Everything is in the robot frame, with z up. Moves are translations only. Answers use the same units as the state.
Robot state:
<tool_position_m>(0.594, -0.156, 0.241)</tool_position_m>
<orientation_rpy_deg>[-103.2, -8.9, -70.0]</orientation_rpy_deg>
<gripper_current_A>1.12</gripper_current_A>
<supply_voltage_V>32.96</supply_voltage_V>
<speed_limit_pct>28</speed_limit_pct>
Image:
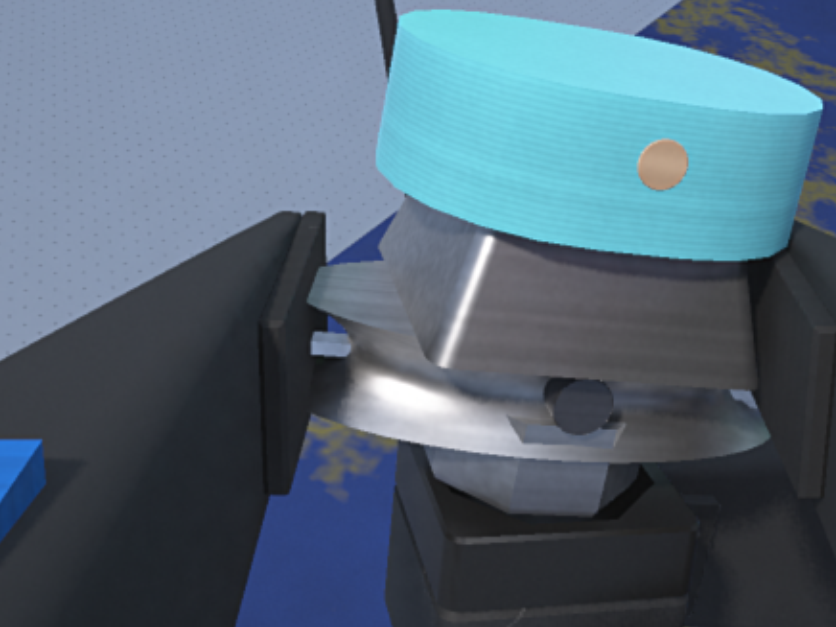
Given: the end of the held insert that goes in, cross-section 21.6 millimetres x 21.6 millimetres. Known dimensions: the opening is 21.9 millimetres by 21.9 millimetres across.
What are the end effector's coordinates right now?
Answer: (0.594, -0.156, 0.241)
